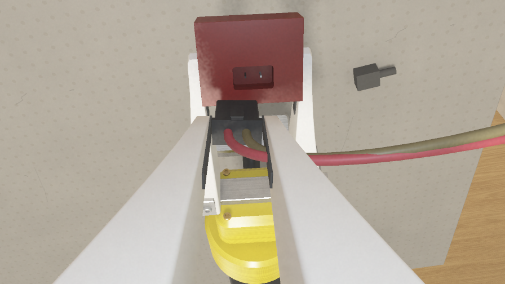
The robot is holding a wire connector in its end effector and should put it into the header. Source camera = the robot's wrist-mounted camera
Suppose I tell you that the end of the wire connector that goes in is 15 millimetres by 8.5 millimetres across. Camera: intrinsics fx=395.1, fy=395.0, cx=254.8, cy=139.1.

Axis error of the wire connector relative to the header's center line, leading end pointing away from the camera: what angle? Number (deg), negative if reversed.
-2
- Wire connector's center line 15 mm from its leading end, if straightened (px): [237, 126]
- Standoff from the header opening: 9.8 mm
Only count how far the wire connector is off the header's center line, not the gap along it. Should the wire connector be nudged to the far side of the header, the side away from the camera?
No
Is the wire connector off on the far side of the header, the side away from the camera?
Yes
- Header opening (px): [253, 77]
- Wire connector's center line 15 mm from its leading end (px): [237, 127]
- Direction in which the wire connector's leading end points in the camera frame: [-0.04, -0.45, 0.89]
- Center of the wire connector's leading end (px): [236, 110]
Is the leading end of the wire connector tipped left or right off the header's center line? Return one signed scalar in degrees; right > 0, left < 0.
0
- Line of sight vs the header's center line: 16 degrees
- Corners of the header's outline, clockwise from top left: [232, 67], [273, 65], [273, 88], [233, 90]
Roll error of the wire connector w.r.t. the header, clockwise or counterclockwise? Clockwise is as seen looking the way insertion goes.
Clockwise
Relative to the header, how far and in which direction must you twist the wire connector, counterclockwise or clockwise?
Twist it 4° counterclockwise.
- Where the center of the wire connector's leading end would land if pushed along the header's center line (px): [236, 101]
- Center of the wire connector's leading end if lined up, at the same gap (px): [254, 85]
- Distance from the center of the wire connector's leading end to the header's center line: 11.6 mm
